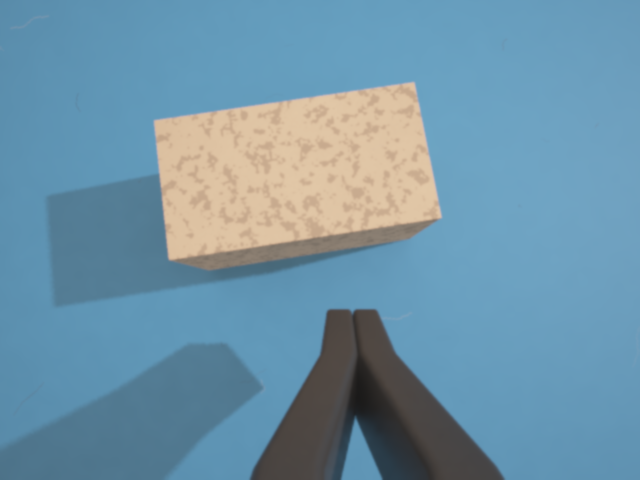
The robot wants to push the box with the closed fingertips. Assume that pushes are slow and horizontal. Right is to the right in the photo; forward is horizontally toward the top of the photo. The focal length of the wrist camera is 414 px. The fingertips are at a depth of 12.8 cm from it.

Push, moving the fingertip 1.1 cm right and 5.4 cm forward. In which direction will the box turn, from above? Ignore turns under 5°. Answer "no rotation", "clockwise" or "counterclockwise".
counterclockwise
